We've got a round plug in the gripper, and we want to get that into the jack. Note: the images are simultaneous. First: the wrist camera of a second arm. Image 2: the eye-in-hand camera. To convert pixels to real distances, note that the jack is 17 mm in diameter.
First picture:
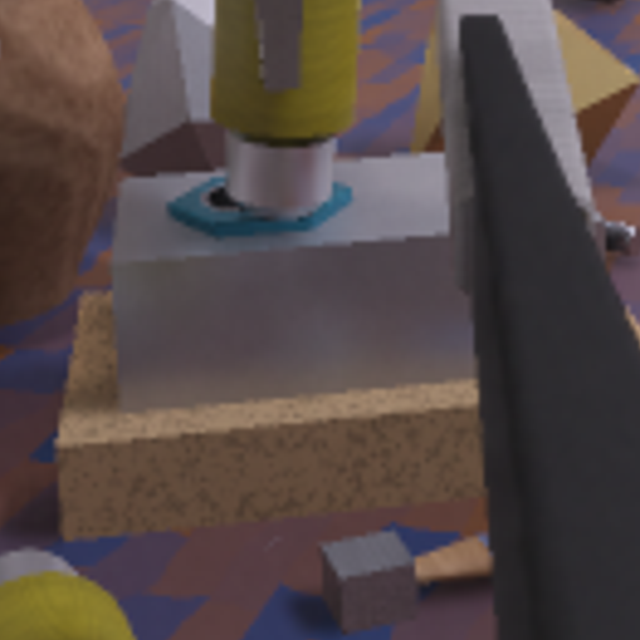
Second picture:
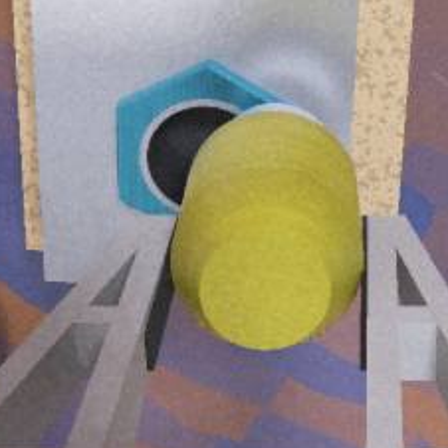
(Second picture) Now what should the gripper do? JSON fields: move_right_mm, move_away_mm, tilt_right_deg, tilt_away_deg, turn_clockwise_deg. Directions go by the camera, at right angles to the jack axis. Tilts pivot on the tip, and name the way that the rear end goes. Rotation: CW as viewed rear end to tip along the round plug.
{"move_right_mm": -9.3, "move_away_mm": 3.8, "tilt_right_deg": -1, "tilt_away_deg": 6, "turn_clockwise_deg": 0}

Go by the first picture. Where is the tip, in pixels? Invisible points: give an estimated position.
(277,206)

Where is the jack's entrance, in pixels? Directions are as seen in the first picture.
(260,194)

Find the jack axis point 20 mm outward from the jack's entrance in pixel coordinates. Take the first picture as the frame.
(252,69)

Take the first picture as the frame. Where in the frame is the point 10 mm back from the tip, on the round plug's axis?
(280,142)

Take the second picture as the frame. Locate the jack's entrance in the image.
(206,160)

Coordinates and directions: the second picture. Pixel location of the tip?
(276,152)

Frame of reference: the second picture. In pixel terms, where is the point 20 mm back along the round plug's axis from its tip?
(271,209)

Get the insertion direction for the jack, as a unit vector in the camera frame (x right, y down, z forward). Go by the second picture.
[0.00, -0.40, 0.92]

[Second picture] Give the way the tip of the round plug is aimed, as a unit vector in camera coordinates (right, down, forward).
[-0.04, -0.30, 0.95]

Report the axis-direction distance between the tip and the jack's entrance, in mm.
1

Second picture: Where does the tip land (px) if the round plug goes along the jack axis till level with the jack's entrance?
(276,149)

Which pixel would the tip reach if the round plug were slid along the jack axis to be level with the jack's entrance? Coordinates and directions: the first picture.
(278,211)

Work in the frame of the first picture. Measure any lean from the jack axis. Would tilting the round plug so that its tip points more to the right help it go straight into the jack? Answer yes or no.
yes

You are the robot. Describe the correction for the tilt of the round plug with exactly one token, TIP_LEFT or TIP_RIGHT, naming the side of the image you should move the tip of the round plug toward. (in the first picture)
TIP_RIGHT
